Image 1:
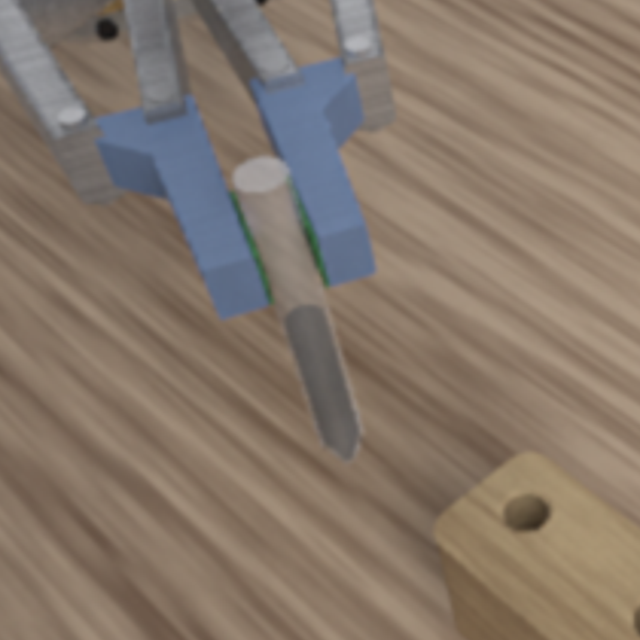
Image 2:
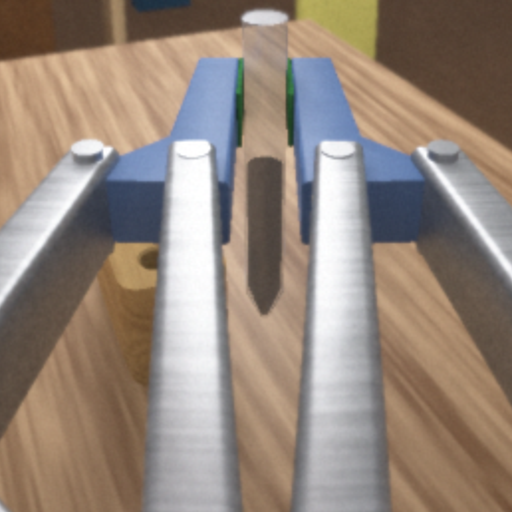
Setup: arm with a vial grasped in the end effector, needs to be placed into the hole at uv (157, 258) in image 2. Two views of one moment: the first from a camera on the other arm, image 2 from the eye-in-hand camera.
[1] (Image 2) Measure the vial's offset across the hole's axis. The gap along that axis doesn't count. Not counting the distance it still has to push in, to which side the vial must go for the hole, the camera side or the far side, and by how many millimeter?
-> To the far side, 26.9 mm.
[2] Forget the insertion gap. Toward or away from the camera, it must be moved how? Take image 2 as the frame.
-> Away from the camera
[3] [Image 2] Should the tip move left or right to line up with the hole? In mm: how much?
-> 25.1 mm left
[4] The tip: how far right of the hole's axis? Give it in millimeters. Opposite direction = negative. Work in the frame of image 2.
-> 25.1
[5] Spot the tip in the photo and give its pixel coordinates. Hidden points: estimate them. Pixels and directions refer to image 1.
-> x=349, y=460
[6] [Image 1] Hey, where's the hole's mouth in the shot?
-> x=525, y=510
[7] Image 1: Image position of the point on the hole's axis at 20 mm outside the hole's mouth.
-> x=517, y=445
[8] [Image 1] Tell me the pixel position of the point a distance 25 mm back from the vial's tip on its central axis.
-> x=322, y=374
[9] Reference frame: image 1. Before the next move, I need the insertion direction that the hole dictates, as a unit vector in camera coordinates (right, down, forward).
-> [0.02, 0.64, 0.77]
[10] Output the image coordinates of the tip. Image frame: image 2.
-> x=264, y=314
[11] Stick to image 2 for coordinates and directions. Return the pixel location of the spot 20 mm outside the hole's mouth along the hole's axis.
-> x=151, y=191
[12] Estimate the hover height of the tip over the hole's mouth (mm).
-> 2.3
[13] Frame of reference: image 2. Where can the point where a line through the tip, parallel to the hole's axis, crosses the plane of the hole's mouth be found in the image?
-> x=264, y=322
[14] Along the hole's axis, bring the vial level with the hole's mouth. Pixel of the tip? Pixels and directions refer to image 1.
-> x=351, y=467
